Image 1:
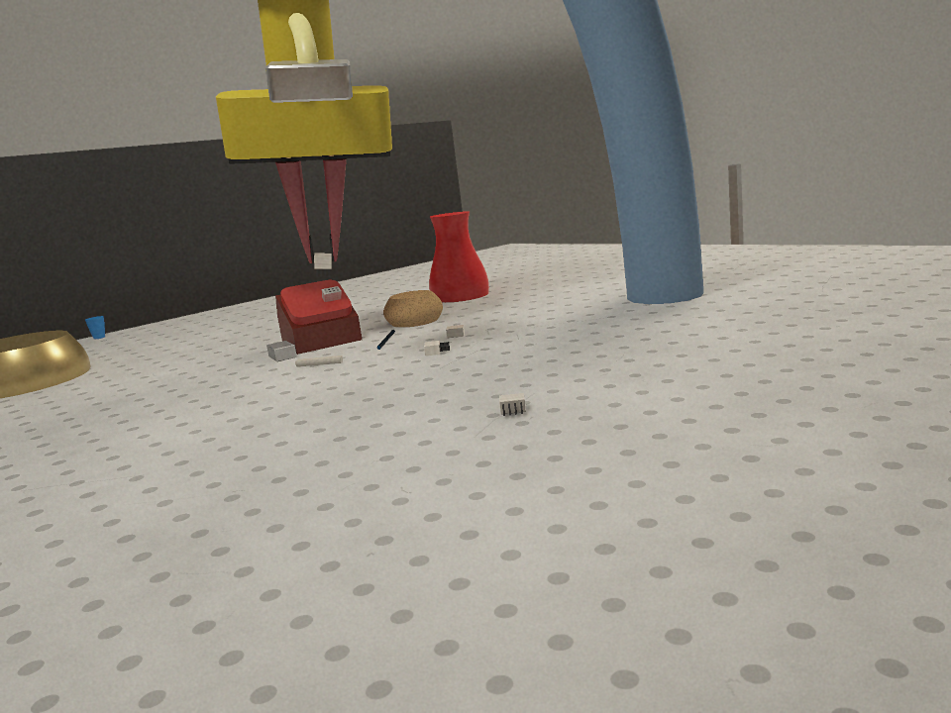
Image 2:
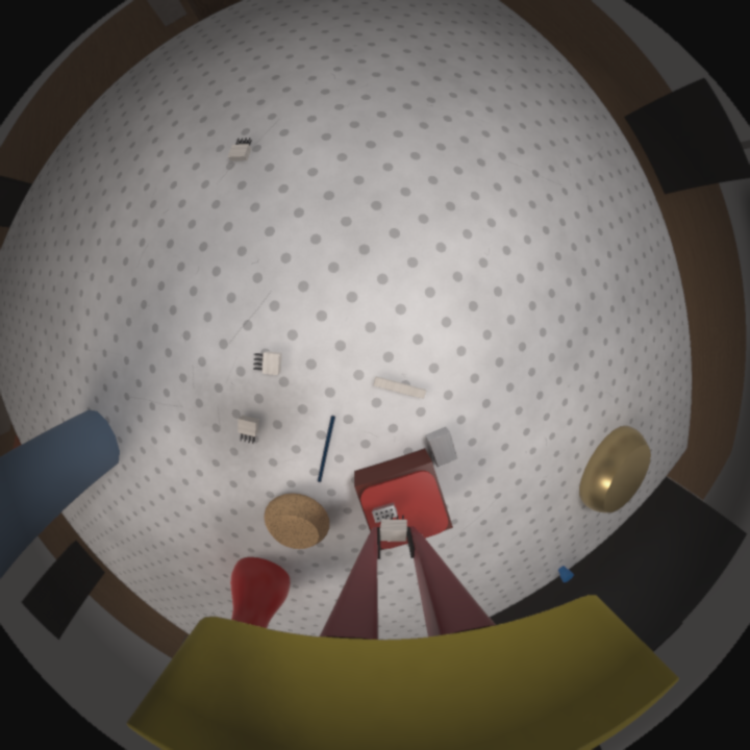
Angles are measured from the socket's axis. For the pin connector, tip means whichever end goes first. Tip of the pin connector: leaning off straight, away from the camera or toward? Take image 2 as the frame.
Toward
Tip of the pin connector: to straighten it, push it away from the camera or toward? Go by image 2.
Away
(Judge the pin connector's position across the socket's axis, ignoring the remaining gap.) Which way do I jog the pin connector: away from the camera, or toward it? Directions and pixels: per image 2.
away
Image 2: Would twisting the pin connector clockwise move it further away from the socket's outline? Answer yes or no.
Yes
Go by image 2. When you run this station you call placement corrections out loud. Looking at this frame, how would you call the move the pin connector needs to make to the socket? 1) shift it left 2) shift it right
1
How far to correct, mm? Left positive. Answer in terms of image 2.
6.7 mm
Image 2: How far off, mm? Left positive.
-6.7 mm
